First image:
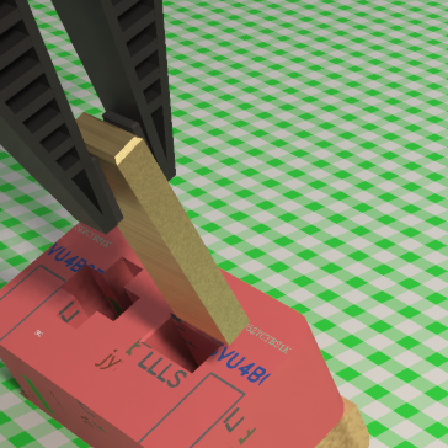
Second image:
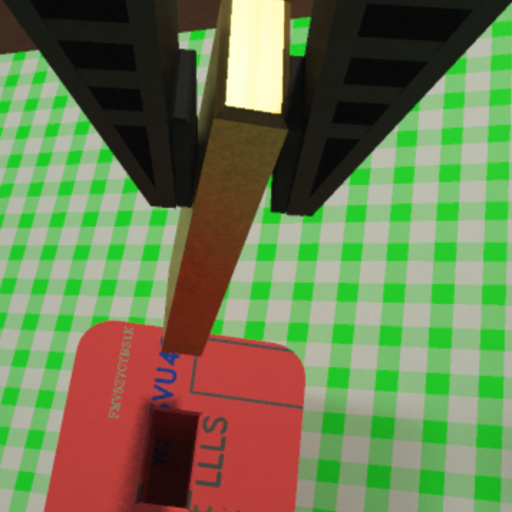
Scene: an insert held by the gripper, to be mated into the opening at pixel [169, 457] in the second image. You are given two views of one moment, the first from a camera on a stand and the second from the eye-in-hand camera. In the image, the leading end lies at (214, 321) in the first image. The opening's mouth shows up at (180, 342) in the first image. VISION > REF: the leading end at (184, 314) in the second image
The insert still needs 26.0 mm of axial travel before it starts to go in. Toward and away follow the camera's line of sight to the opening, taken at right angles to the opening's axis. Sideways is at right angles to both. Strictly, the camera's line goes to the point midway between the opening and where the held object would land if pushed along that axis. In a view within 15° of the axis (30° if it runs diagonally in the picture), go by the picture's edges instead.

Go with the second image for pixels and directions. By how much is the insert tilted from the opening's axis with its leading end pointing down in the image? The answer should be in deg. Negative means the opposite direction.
3

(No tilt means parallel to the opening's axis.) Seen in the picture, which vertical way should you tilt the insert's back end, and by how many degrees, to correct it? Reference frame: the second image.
Down, 3°
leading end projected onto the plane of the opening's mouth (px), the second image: (181, 350)

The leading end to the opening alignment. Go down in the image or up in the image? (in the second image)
down

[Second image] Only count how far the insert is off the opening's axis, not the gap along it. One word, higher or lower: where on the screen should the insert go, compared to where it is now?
lower
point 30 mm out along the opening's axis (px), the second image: (171, 433)
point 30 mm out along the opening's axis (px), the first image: (143, 277)
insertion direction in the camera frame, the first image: [0.23, 0.65, 0.72]
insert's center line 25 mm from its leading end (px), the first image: (181, 268)
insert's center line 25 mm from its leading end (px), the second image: (198, 260)
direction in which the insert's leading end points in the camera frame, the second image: [-0.15, 0.37, 0.92]
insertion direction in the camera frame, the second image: [-0.07, 0.32, 0.94]
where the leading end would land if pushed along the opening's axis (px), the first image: (244, 378)
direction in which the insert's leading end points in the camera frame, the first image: [0.24, 0.58, 0.78]

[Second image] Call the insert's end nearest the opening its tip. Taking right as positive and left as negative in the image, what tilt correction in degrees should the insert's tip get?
5°

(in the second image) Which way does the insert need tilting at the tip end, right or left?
Right
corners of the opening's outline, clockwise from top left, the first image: (142, 340), (170, 314), (219, 344), (191, 371)

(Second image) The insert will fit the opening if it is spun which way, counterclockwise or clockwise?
clockwise

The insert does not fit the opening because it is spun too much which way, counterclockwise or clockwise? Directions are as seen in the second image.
counterclockwise
